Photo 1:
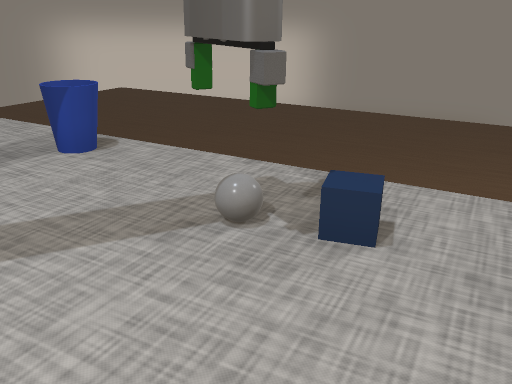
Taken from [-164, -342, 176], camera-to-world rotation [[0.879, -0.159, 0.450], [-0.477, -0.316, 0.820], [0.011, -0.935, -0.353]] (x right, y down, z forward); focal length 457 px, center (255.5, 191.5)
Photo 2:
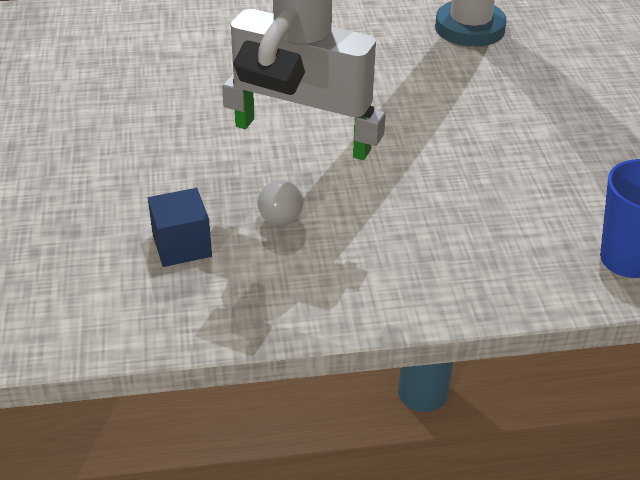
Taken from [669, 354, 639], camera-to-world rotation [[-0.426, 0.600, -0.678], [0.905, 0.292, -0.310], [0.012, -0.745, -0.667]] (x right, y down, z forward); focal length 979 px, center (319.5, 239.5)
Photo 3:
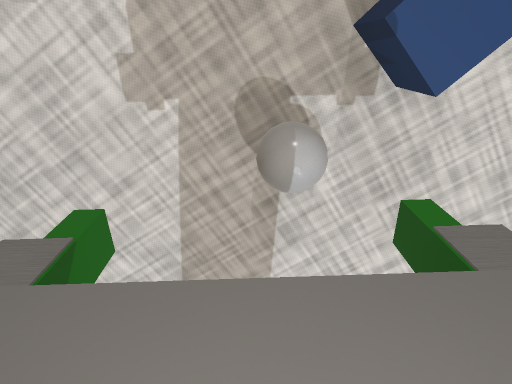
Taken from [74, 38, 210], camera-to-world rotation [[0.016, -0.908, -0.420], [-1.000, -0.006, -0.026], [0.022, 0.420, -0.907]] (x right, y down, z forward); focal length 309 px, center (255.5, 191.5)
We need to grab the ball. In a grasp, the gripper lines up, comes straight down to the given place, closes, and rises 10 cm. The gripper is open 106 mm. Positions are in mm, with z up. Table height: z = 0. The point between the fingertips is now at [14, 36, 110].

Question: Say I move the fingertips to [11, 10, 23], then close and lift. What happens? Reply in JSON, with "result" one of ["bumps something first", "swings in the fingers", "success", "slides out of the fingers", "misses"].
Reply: {"result": "success"}

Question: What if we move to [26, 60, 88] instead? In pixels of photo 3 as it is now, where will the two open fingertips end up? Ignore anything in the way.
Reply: [68, 175] and [321, 168]

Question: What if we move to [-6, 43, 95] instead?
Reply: [115, 248] and [354, 241]

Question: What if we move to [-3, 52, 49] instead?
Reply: [131, 198] and [315, 192]

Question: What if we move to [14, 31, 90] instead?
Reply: [140, 204] and [385, 197]
